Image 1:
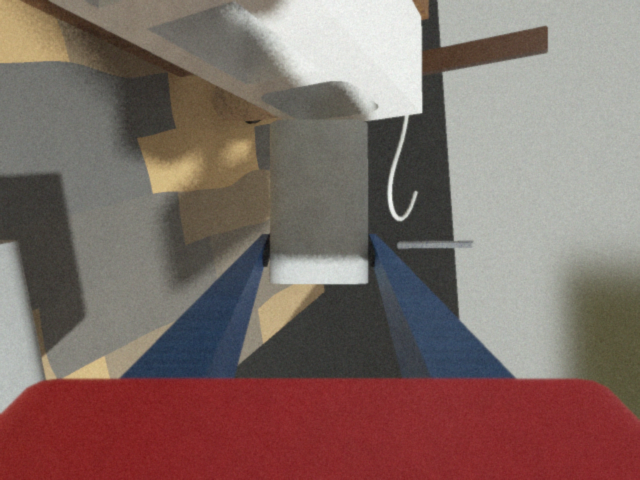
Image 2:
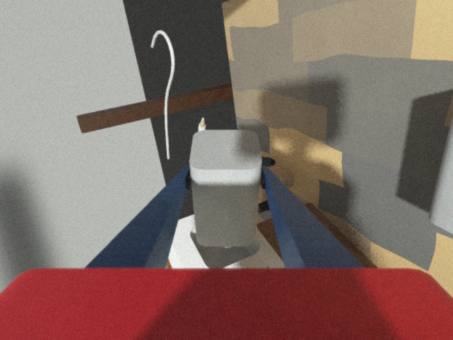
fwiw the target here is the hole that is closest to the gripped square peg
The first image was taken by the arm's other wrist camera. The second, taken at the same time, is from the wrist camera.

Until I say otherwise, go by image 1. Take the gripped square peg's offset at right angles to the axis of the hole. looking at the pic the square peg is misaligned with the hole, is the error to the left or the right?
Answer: to the left
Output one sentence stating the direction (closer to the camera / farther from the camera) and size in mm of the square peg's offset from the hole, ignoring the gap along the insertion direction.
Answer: The square peg is 4 mm farther from the camera.
